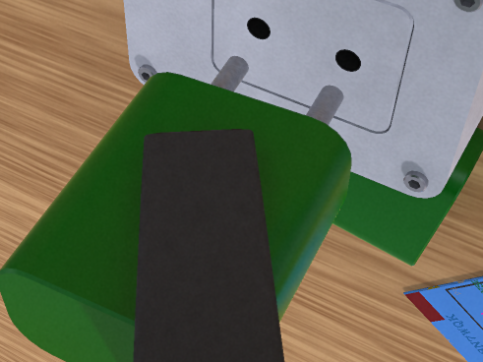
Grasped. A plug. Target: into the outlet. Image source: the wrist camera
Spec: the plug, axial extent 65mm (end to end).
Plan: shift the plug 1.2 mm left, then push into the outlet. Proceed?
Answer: No. Tilt the plug's rear end 3 degrees left, pivoting on its tip. Then make that move, and guide it straight in.

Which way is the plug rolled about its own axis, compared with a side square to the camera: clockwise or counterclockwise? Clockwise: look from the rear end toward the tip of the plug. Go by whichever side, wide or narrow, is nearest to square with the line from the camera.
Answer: Counterclockwise
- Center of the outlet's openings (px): (302, 44)
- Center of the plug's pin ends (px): (285, 77)
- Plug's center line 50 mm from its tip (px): (156, 276)
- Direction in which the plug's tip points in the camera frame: [0.49, -0.70, 0.53]
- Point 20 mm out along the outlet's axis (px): (253, 109)
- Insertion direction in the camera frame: [0.53, -0.68, 0.50]
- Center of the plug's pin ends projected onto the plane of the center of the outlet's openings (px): (308, 46)
